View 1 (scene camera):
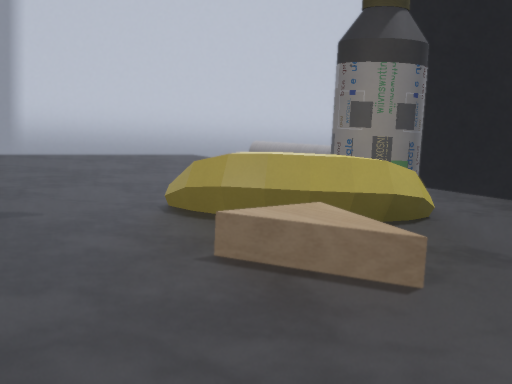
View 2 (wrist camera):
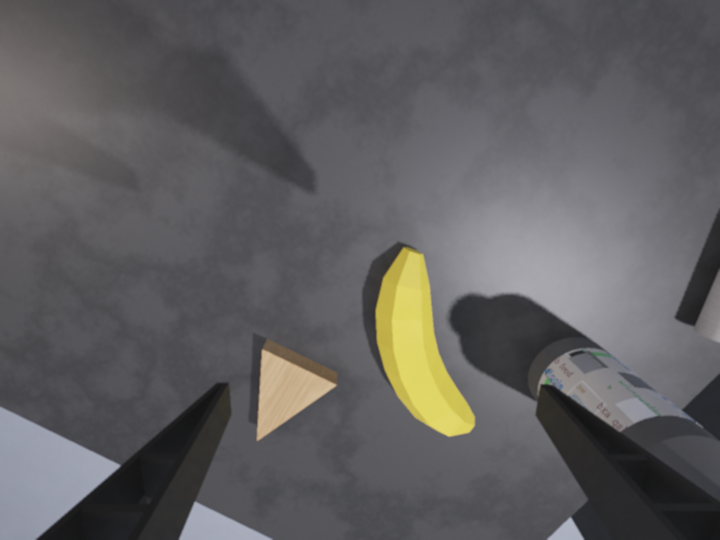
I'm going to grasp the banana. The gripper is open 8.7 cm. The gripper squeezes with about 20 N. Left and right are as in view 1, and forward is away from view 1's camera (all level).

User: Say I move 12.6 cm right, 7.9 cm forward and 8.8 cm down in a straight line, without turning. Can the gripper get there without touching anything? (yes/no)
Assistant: no
